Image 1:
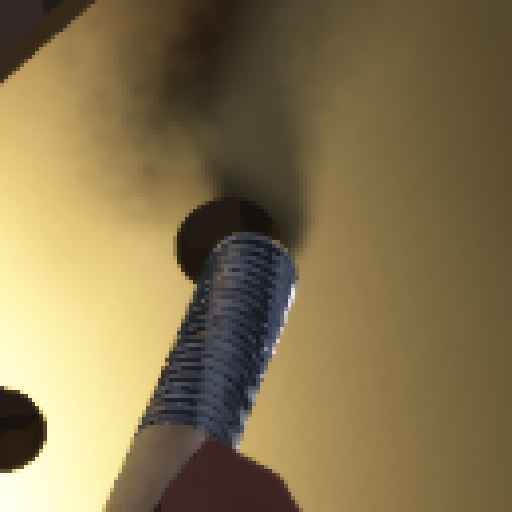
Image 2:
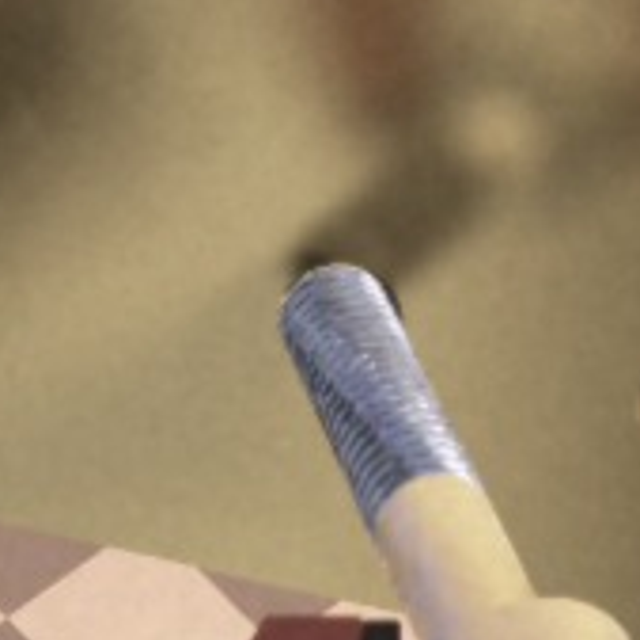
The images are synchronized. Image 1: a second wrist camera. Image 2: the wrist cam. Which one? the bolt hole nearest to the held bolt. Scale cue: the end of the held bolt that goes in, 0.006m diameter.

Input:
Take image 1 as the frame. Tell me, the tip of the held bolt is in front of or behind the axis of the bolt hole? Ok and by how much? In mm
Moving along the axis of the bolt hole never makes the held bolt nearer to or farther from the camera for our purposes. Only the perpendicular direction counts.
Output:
behind, 0.8 mm
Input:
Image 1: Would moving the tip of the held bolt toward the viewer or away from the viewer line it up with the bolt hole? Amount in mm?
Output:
toward, 0.8 mm
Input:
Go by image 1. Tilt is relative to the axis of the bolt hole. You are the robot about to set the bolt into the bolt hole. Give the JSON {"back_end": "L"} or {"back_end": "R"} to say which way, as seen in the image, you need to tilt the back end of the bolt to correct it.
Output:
{"back_end": "R"}
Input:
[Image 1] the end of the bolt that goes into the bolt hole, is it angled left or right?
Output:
right
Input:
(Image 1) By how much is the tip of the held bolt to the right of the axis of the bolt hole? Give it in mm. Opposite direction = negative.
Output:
1.5
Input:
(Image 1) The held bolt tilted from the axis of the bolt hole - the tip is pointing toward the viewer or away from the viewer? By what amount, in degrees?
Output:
toward, 10 degrees
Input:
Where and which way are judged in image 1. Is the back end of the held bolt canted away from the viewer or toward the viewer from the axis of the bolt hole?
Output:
away
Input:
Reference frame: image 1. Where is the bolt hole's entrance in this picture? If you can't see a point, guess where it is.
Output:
[227, 246]
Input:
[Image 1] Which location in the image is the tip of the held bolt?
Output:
[254, 269]
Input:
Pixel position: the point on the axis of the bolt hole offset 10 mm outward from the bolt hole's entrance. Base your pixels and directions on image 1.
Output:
[234, 318]
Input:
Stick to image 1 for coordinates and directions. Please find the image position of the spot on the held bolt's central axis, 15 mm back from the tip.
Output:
[194, 420]
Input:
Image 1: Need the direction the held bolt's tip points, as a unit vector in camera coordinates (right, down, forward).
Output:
[0.27, -0.67, 0.69]
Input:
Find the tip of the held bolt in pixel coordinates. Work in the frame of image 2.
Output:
[330, 309]
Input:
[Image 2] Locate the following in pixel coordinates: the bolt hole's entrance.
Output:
[340, 319]
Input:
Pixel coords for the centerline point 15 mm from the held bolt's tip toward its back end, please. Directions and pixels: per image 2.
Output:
[409, 477]
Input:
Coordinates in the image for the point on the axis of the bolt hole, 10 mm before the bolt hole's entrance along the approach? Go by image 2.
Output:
[328, 411]
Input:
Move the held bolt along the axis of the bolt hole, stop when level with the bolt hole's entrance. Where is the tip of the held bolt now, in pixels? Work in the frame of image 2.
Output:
[332, 291]
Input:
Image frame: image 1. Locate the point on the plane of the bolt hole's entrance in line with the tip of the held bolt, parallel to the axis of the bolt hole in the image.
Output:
[252, 255]
